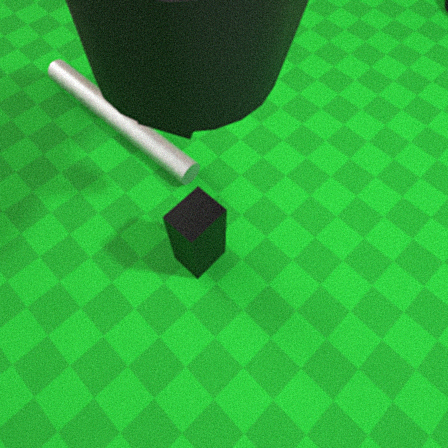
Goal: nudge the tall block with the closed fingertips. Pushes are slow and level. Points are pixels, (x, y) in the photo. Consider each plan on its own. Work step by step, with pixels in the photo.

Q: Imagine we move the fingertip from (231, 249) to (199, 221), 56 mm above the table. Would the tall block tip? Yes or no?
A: Center of mass: (197, 236)
The push is 56 mm up, and the edge of the base is 12 mm past the center of mass.
Tipping takes table friction over about 0.2, and most tables have more.
Answer: Yes

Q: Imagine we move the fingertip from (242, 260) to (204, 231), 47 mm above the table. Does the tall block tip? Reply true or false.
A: Center of mass: (197, 236)
The push is 47 mm up, and the edge of the base is 12 mm past the center of mass.
Tipping takes table friction over about 0.3, and most tables have more.
Answer: true
